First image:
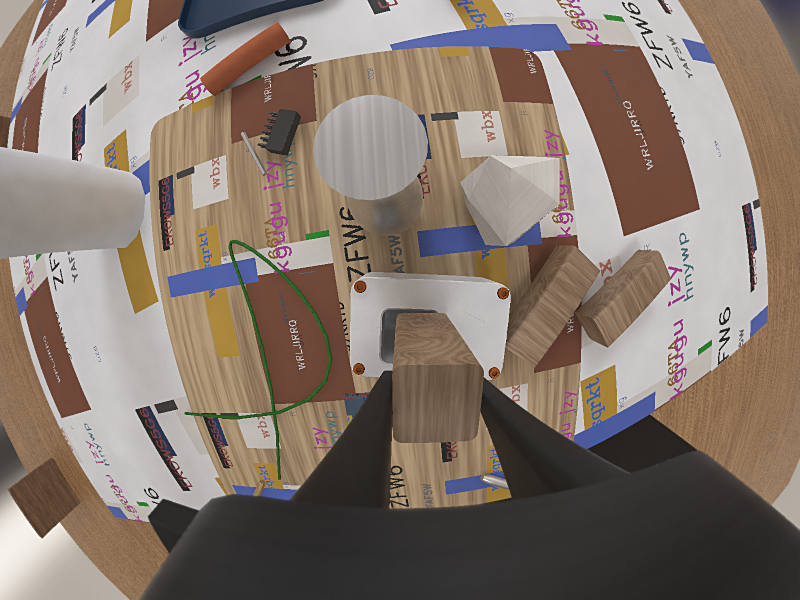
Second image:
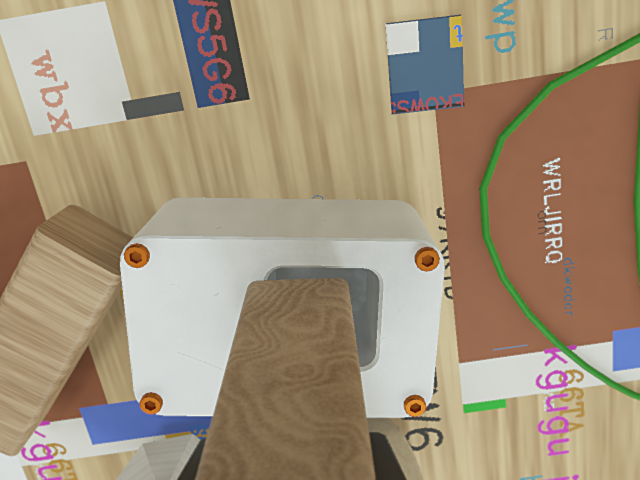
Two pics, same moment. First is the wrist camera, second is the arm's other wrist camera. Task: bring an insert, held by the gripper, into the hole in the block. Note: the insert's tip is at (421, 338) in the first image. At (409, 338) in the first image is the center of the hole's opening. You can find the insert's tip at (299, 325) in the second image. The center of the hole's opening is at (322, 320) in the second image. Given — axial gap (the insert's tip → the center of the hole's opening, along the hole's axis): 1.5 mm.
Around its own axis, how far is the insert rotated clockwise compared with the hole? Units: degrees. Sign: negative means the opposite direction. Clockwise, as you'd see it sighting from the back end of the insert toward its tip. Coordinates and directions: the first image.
-3
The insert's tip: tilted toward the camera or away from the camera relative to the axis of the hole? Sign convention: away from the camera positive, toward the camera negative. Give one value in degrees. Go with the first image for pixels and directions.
0
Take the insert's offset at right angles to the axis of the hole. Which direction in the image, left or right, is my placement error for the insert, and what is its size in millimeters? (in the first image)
Right, 6.7 mm
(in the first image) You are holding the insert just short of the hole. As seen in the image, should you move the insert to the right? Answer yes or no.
No
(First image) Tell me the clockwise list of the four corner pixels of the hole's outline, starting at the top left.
(382, 309), (440, 311), (436, 365), (380, 363)
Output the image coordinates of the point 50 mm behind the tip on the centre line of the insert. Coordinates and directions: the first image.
(429, 371)
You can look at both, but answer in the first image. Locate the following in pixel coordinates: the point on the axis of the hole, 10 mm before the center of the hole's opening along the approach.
(410, 343)
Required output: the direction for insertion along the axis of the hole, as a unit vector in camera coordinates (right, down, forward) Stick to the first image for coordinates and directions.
[0.00, -0.16, 0.99]
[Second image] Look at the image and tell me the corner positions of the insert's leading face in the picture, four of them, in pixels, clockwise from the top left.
(245, 280), (348, 277), (349, 367), (252, 370)
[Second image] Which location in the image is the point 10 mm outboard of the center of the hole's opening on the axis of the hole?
(323, 337)
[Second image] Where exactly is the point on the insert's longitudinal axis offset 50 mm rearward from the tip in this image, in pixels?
(293, 439)
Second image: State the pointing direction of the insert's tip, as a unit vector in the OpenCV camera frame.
[-0.01, -0.33, 0.94]
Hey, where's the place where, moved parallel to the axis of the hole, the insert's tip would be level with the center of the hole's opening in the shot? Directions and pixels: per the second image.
(299, 322)
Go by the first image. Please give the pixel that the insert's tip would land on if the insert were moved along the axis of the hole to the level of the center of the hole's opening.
(421, 337)
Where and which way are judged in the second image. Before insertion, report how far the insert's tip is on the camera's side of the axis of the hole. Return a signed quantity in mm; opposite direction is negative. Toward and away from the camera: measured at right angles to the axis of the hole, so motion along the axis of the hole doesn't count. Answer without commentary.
-0.8
